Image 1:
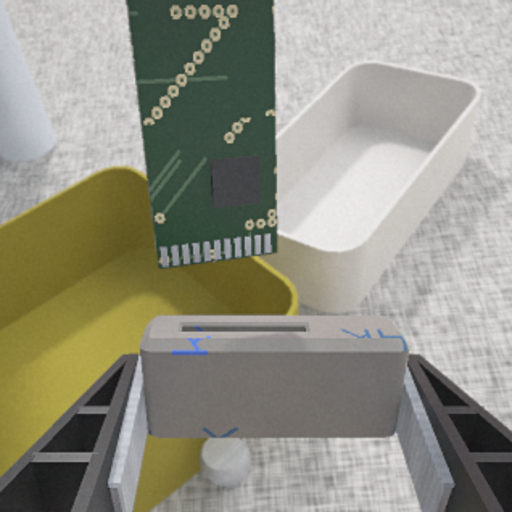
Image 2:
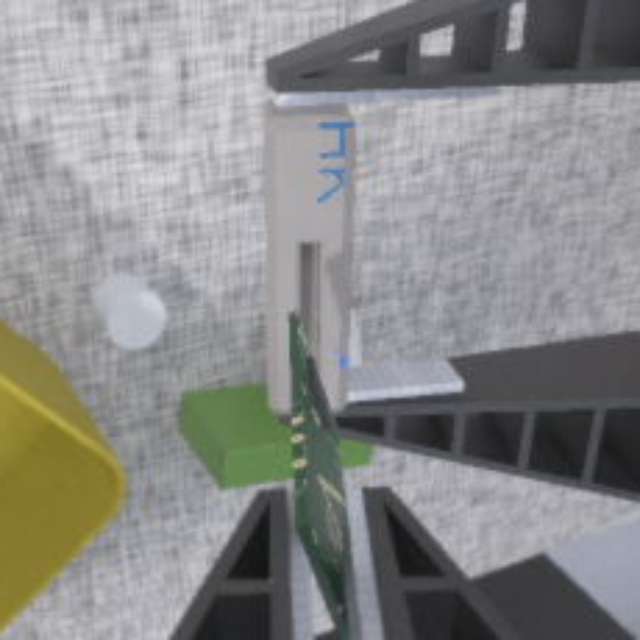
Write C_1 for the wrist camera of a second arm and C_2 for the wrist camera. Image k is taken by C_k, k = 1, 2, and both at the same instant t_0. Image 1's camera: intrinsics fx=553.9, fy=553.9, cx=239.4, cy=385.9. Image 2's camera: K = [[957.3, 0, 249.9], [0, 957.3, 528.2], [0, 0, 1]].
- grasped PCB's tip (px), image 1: (218, 260)
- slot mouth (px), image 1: (243, 326)
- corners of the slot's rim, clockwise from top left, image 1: (182, 323), (305, 323), (306, 330), (180, 330)
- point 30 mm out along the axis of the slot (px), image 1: (244, 169)
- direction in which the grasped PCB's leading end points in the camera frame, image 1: [0.05, 0.87, 0.48]
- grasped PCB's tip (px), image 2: (314, 372)
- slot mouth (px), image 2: (310, 314)
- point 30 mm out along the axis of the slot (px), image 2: (318, 389)
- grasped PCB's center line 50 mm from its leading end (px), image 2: (327, 558)
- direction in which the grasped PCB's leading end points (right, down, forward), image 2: [0.02, -0.60, 0.80]
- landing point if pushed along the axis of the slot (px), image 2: (310, 340)
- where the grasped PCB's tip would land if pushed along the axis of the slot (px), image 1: (220, 327)
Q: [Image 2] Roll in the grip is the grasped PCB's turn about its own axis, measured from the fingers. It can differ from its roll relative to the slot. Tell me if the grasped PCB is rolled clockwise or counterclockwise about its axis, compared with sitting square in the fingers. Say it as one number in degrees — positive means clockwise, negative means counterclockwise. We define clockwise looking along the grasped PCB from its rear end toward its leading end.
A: -18
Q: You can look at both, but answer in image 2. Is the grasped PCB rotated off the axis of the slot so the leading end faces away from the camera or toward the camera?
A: toward
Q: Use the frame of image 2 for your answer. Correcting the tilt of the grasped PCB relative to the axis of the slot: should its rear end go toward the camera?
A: yes
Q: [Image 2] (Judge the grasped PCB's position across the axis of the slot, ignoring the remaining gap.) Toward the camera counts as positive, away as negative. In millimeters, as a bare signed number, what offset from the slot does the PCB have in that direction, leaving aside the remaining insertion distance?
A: -5
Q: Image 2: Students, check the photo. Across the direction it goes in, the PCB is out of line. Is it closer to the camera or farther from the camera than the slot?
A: Farther
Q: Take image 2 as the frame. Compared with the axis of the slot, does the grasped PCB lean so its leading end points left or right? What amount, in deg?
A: right, 1 degree
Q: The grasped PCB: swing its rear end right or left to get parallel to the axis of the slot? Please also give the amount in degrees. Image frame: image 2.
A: right, 1 degree
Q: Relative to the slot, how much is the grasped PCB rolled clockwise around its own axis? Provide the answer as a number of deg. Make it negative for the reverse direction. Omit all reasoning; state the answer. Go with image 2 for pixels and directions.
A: -18
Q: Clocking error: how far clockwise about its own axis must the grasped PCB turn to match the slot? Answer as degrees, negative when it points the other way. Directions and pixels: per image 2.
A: +18
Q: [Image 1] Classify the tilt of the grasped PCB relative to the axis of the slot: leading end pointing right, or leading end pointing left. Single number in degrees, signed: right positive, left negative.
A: +3
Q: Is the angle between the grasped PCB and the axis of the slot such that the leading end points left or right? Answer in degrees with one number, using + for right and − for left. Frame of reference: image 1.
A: +3
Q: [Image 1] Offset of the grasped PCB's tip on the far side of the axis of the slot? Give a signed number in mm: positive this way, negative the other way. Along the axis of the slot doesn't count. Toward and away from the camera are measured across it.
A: 0
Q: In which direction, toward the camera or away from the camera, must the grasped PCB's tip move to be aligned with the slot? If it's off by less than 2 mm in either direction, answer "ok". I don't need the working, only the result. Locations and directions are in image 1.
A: ok
